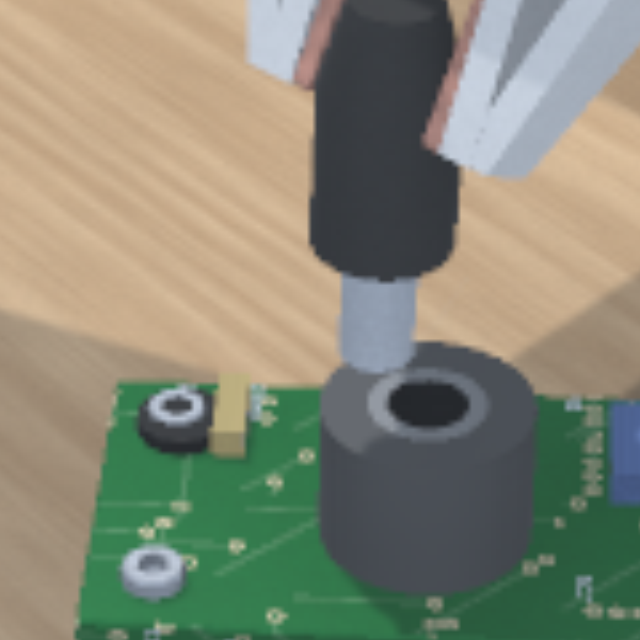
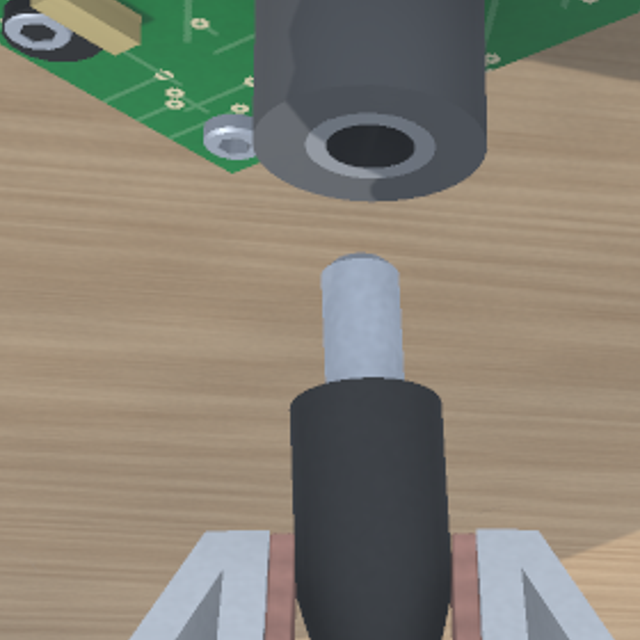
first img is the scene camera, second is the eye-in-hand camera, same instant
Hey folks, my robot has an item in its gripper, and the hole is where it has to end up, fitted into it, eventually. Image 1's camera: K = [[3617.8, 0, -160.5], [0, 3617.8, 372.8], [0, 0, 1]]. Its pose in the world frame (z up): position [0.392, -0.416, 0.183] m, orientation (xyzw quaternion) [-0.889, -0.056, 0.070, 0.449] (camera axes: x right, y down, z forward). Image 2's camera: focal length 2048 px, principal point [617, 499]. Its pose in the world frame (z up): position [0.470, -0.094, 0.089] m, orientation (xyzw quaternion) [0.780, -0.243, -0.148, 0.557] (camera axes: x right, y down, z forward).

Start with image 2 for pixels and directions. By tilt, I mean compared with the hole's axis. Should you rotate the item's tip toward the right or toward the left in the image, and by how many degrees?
Toward the right, 2.5°
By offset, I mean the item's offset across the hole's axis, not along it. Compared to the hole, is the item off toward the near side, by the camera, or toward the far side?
Toward the far side, 5 mm.
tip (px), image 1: [375, 358]
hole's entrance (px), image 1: [427, 404]
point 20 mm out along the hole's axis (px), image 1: [433, 184]
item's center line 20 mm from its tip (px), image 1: [388, 135]
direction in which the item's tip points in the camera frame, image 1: [0.04, 0.79, 0.61]
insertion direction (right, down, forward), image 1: [0.07, 0.81, 0.59]
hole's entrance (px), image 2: [370, 146]
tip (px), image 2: [359, 265]
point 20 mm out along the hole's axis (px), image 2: [370, 410]
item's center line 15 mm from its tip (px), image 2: [368, 460]
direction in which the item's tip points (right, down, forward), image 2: [-0.08, -0.94, 0.33]
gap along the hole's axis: 7 mm
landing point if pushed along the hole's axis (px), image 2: [359, 181]
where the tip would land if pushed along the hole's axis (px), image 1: [373, 430]
